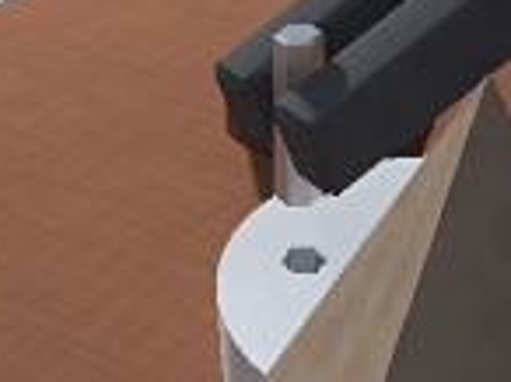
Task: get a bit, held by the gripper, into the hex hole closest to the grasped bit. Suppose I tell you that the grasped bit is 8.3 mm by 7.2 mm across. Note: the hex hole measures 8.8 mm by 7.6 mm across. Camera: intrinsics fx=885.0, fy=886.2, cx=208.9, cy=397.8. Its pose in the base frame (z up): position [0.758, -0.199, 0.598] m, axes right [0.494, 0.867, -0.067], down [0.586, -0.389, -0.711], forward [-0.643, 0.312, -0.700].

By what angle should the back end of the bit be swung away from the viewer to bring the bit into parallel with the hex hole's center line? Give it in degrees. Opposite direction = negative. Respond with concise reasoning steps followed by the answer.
If it were straight, the bit would be seen about 58° from end-on
It's seen about 58° from end-on
Its back end leans 58 - 58 = 0°
Answer: 0
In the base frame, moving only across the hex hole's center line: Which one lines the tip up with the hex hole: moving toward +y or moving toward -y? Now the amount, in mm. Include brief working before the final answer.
Move to the right ≈ 1.3 mm, along [0.56, 0.83, 0.00]
Move away from the viewer ≈ 1.0 mm, along [-0.83, 0.56, 0.00]
y: 1.3 × 0.83 + 1.0 × 0.56 = 1.6 mm
Answer: +y, 1.6 mm
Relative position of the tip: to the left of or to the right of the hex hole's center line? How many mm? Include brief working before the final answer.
Tip at [298, 197], hex hole at [304, 260]
Gap along the axis ≈ 14.9 mm
Pushed straight in, it lands at [297, 263]
Its miss has a component of 6.8 px to the left
Scale that way ≈ 5.08 px/mm
Offset = 6.8 / 5.08 = 1.3 mm
Answer: Left, 1.3 mm
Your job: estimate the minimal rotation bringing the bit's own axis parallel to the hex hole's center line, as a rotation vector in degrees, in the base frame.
[0, 0, 0]
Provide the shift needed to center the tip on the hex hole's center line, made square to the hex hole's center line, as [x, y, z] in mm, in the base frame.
[-0.1, 1.6, 0.0]
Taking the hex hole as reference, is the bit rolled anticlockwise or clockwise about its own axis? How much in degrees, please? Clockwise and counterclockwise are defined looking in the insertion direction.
Unclear from this view: somewhere between 5° clockwise and 28° anticlockwise. I'd look again from closer, or from another side.
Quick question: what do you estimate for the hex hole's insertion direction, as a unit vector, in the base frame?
[0.00, 0.00, -1.00]
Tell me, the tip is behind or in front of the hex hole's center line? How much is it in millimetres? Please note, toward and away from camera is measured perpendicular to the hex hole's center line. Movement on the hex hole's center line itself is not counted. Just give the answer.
In front, 1.0 mm
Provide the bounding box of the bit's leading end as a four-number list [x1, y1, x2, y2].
[279, 188, 316, 207]
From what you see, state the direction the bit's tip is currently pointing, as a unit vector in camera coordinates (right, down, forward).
[0.07, 0.71, 0.70]
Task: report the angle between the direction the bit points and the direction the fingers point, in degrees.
69°
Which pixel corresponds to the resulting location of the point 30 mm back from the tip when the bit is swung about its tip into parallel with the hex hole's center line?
[298, 36]
